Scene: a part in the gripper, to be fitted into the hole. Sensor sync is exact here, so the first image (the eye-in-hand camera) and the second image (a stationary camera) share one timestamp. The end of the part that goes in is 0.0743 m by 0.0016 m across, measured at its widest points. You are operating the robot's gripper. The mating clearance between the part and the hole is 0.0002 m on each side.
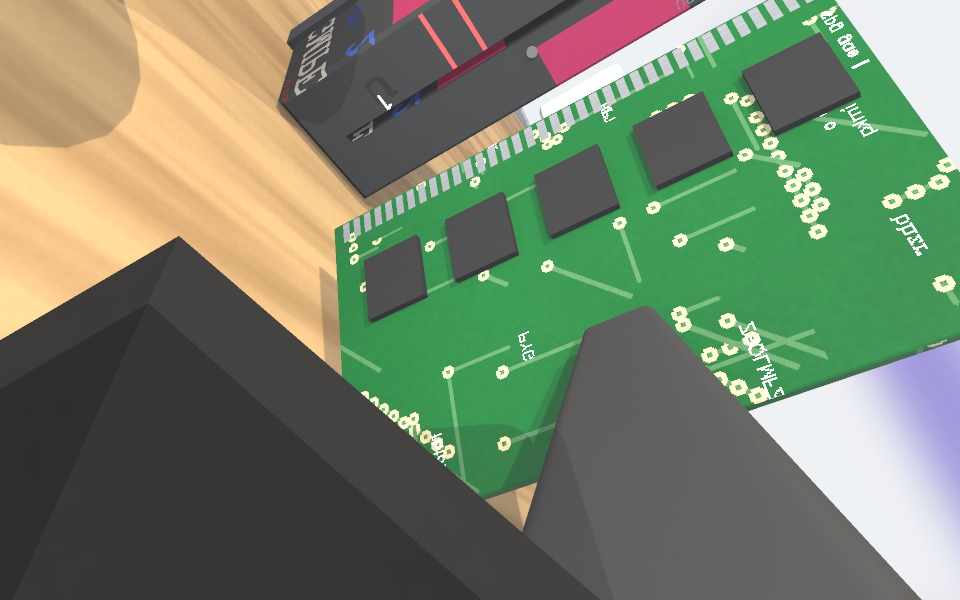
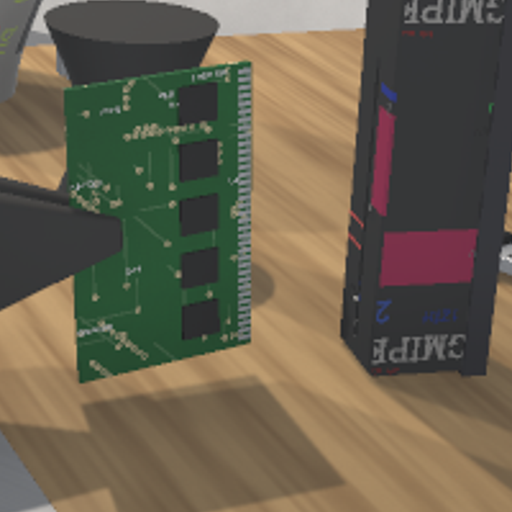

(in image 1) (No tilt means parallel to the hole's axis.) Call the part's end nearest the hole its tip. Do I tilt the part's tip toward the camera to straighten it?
No.
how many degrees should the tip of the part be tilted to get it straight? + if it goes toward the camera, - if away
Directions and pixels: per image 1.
-15°
